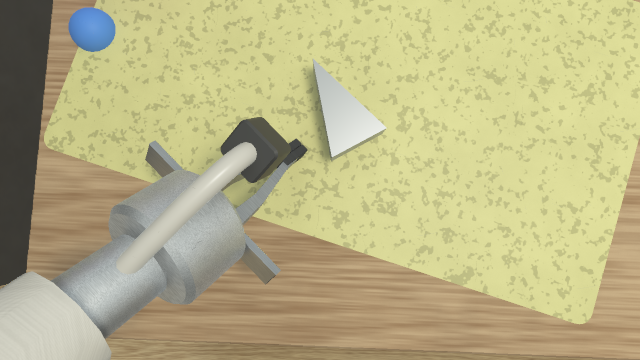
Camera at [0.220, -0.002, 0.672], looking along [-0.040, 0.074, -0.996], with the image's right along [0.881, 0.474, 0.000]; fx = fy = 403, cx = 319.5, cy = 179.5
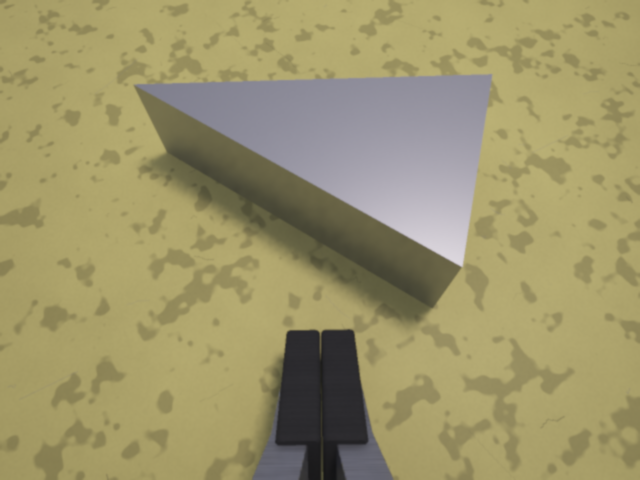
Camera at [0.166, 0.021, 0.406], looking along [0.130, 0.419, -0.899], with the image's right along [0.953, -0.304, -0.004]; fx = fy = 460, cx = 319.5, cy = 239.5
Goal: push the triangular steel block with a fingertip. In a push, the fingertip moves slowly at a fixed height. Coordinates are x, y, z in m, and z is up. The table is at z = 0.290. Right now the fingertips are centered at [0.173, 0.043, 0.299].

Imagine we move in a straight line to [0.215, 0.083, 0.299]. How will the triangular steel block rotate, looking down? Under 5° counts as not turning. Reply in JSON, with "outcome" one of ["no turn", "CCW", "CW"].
{"outcome": "CCW"}
